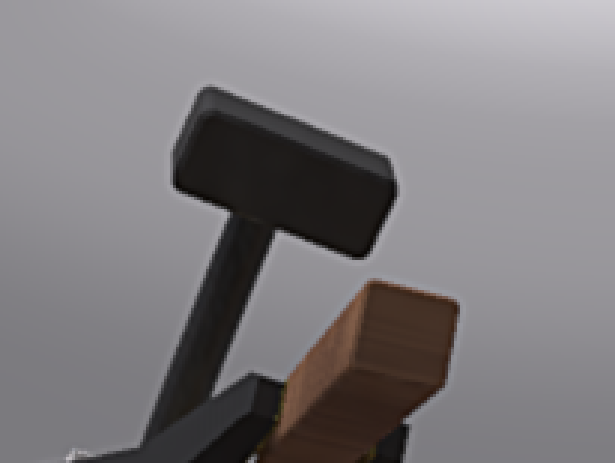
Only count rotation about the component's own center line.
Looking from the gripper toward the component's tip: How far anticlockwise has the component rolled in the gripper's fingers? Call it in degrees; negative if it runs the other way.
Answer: -4

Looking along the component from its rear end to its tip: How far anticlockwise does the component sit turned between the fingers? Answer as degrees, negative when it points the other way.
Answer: -4

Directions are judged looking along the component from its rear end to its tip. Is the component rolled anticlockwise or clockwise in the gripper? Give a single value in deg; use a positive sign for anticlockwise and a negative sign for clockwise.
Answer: -4

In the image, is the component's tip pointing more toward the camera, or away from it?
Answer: Toward

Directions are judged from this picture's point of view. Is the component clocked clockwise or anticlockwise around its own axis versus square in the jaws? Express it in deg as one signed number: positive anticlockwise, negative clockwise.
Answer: 4
